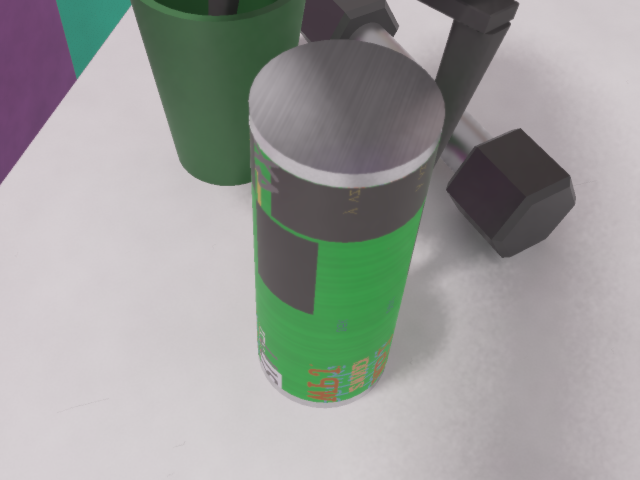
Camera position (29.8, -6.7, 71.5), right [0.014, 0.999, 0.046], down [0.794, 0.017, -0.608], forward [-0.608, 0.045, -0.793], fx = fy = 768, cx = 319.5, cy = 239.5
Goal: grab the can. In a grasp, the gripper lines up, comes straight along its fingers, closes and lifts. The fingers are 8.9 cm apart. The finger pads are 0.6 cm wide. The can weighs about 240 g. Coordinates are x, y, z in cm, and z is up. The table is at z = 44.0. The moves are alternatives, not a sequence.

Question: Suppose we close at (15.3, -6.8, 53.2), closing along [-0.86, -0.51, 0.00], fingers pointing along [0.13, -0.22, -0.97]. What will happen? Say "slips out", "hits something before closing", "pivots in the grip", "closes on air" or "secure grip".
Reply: secure grip

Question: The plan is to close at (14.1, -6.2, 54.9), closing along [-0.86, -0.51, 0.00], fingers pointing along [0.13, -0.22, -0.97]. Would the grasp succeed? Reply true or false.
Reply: true

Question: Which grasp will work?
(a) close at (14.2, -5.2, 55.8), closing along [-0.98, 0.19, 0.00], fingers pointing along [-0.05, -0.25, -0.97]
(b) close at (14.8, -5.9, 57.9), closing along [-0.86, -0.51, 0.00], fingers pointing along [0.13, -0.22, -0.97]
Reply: (a)

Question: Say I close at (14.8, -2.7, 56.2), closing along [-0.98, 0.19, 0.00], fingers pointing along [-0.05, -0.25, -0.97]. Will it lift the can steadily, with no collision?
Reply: No.

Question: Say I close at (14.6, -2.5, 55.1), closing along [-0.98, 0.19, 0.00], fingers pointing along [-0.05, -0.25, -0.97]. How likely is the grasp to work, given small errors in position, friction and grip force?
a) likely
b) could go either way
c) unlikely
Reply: c

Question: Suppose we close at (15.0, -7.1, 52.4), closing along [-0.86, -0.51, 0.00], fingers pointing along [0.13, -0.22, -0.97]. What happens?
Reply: It's held firmly, and lifts cleanly.

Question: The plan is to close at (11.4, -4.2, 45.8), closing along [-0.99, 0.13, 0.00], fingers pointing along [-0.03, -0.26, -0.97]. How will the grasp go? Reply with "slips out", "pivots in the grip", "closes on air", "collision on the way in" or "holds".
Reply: collision on the way in

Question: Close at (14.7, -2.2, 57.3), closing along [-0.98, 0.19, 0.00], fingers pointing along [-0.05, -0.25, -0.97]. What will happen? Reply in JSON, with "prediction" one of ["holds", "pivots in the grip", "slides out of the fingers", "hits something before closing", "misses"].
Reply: {"prediction": "misses"}

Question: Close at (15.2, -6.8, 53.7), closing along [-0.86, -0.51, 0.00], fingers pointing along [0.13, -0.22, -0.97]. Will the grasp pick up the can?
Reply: Yes

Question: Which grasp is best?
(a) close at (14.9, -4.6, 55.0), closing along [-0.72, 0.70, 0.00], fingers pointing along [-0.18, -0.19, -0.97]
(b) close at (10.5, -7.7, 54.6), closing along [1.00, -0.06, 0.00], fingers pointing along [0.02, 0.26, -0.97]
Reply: (a)
